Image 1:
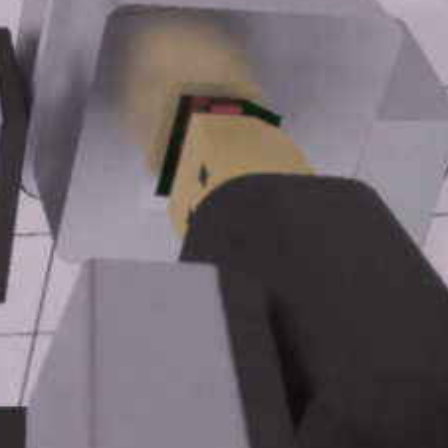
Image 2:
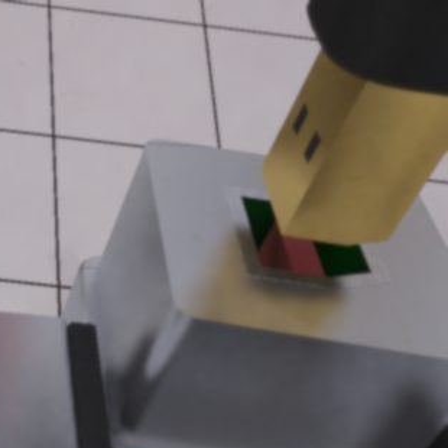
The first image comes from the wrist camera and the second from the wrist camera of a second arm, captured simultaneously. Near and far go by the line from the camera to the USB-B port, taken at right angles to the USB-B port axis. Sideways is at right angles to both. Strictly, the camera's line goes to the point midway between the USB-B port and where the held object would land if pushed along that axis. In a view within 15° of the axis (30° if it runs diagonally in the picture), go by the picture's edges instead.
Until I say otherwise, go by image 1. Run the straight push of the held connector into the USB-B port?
Yes. It's lined up and straight, so guide it straight in.

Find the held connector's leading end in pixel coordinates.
(227, 164)

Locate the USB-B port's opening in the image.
(218, 149)

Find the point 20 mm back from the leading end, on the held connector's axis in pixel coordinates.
(313, 313)

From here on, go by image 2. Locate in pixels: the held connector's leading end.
(321, 211)

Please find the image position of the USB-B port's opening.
(305, 238)

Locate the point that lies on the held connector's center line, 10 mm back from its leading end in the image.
(397, 81)

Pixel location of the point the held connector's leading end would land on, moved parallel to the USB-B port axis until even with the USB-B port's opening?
(305, 238)

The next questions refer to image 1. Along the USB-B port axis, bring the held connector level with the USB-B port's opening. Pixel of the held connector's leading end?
(219, 149)
